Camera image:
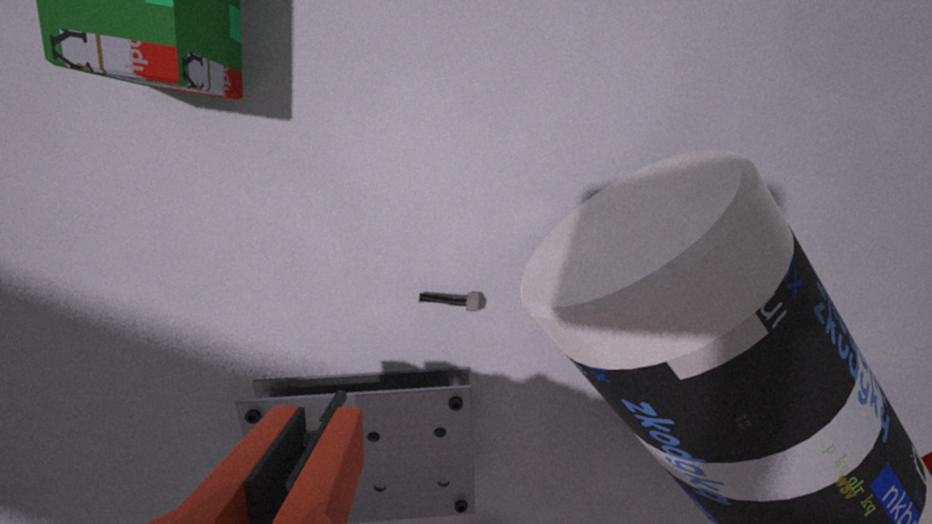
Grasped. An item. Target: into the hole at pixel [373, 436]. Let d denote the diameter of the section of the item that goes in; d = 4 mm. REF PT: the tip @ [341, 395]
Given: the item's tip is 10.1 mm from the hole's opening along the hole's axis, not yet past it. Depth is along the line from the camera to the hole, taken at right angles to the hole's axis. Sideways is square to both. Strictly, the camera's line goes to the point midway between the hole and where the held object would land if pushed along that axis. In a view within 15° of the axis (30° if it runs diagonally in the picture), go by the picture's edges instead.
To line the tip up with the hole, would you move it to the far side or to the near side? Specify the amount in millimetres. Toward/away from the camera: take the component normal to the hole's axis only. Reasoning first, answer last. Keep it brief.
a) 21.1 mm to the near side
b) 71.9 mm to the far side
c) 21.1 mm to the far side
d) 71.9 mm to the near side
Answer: Tip at [341, 395], hole at [373, 436]
Gap along the axis ≈ 10.1 mm
Pushed straight in, it lands at [349, 377]
Its miss has a component of 51.8 px to the near side
Scale that way ≈ 2.45 px/mm
Offset = 51.8 / 2.45 = 21.1 mm
=> c
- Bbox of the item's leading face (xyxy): [334, 390, 347, 401]
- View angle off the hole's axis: 42°
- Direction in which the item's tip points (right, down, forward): [0.00, -0.22, 0.98]
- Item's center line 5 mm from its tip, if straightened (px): [336, 406]
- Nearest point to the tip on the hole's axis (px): [367, 459]
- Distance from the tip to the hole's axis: 25.6 mm
